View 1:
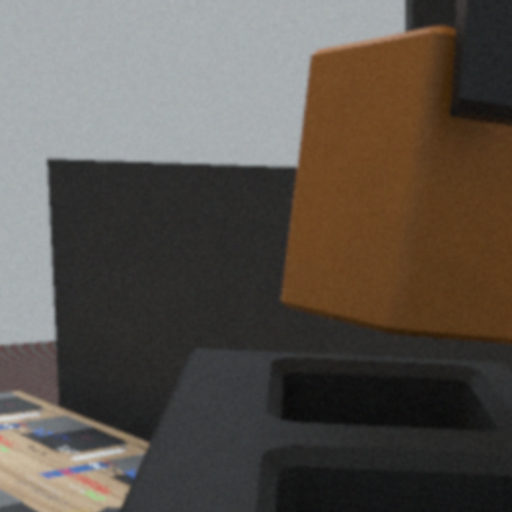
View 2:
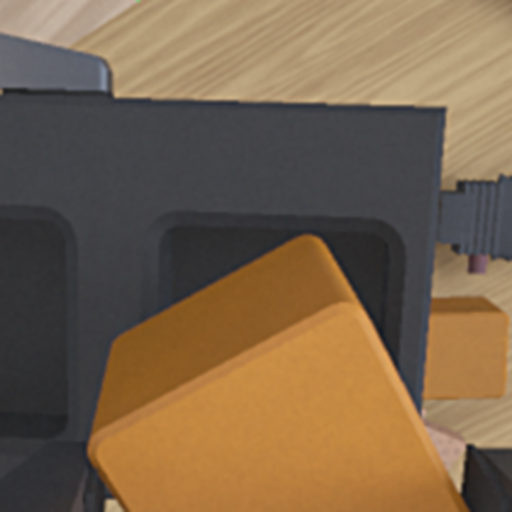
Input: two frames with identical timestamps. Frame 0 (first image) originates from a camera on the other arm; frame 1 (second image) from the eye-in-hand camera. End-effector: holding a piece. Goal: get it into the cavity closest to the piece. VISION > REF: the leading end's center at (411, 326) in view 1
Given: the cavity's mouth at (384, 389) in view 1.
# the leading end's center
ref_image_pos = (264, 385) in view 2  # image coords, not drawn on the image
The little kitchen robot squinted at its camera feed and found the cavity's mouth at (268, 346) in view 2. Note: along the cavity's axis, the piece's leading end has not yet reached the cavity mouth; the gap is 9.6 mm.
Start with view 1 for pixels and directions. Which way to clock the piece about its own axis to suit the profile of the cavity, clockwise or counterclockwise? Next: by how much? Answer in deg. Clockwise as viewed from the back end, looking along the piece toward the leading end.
30 degrees clockwise

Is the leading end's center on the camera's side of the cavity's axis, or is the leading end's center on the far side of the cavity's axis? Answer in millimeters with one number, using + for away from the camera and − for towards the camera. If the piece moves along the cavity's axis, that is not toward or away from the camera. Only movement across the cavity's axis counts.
+0.5

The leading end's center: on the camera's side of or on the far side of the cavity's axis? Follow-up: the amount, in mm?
0.5 mm to the far side

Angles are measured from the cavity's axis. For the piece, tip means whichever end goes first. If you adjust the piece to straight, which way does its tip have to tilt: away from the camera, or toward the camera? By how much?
Away from the camera, 8 degrees

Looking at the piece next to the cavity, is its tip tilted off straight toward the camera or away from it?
Its tip is tilted off toward the camera.

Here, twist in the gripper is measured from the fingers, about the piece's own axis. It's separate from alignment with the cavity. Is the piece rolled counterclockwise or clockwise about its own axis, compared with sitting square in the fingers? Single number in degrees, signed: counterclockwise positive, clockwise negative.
+30
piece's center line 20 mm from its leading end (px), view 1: (436, 179)
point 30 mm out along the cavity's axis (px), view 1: (404, 173)
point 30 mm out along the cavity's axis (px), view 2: (253, 401)
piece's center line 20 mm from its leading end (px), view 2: (276, 444)
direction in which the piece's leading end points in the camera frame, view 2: [-0.03, -0.36, 0.93]
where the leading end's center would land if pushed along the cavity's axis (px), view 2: (268, 369)
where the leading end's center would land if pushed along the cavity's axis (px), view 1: (405, 390)
